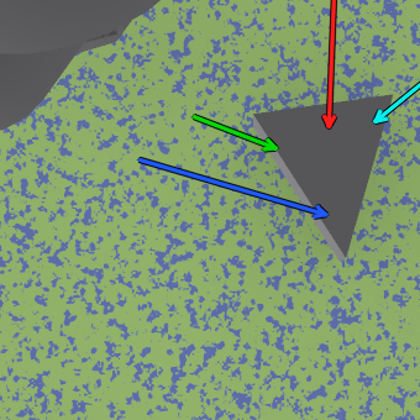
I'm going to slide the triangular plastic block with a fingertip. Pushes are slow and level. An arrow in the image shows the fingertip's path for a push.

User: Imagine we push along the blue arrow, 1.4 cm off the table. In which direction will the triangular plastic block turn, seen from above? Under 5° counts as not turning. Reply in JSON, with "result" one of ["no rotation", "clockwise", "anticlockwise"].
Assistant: {"result": "anticlockwise"}
